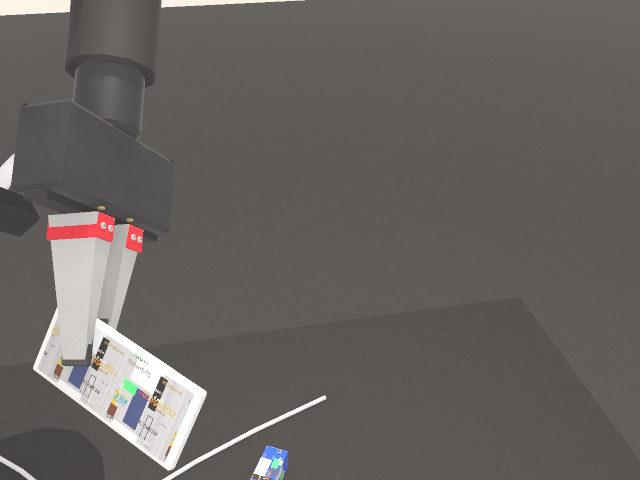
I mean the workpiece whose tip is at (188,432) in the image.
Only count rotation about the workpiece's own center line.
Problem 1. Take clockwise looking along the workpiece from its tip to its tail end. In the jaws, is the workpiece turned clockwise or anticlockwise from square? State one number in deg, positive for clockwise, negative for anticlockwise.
-10
